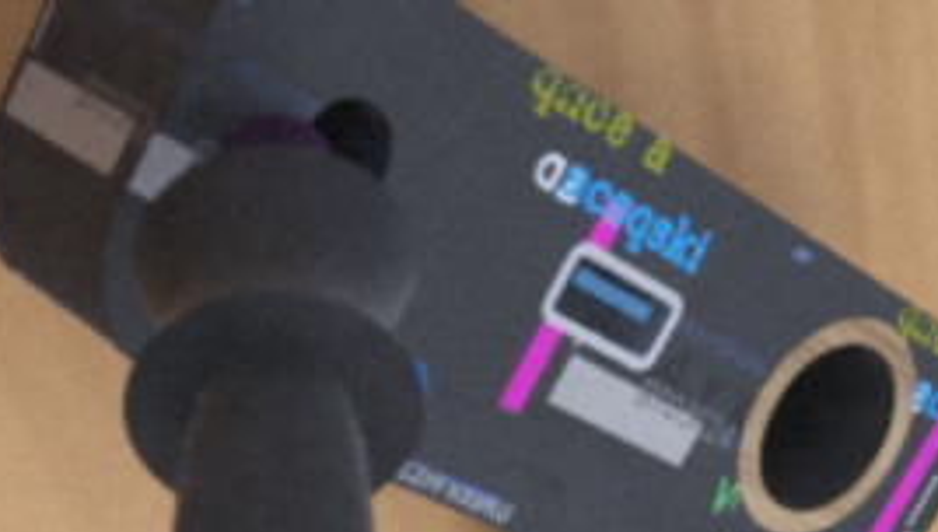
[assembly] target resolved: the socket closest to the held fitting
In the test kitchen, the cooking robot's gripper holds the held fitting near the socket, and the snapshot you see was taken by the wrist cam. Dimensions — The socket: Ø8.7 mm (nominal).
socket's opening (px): (344, 156)
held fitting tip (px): (275, 159)
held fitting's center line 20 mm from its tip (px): (274, 338)
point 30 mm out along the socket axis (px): (583, 280)
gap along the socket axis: 2 mm
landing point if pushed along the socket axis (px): (259, 151)

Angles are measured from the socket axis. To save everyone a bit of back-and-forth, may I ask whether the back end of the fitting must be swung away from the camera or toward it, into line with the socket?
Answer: Away

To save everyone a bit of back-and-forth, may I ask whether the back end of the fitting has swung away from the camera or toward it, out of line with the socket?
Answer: Toward

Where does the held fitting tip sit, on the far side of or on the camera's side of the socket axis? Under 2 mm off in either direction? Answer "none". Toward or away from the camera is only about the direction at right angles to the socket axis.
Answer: camera's side

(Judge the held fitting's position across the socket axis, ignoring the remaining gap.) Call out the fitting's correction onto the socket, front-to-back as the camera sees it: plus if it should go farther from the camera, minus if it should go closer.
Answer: +7 mm
